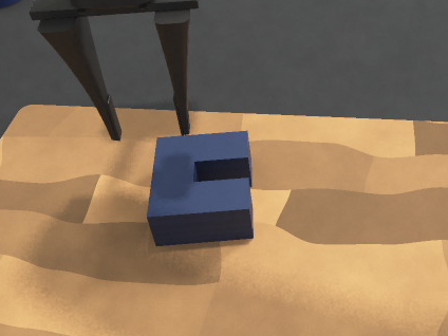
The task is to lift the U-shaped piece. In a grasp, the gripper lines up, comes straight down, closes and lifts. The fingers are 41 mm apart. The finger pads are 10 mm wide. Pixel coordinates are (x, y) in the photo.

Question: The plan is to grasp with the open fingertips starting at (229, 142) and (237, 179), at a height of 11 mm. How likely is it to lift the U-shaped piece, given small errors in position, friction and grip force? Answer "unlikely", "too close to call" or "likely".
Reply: too close to call
